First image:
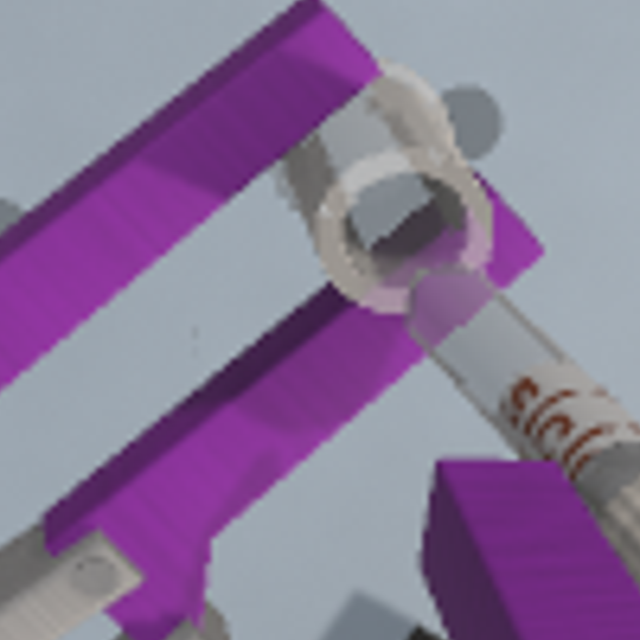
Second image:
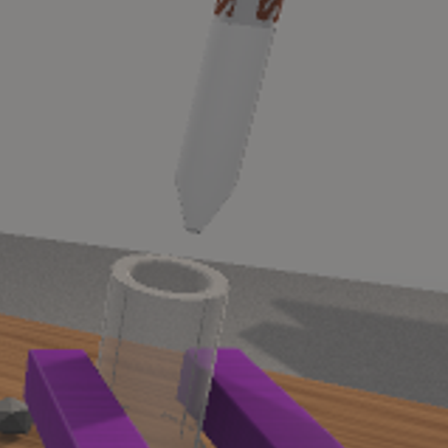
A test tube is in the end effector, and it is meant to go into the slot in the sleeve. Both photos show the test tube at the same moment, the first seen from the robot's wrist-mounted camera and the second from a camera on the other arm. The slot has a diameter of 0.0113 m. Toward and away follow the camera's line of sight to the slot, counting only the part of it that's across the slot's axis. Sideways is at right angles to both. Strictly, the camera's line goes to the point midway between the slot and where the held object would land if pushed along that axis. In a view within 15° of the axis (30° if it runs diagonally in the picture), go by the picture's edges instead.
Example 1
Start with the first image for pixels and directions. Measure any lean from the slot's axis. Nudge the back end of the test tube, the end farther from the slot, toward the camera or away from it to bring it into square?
Toward the camera

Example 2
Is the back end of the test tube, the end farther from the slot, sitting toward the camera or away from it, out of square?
Away from it

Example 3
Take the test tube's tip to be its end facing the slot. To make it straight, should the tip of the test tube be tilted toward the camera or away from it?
The tip should be tilted 5° away from the camera.

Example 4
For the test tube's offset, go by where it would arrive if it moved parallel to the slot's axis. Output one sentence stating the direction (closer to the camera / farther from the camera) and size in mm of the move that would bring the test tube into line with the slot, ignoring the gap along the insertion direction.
Move it 2.1 mm closer to the camera.

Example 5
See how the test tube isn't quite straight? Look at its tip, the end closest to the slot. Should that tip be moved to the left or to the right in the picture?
Right

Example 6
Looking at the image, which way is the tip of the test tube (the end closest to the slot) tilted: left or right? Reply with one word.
left
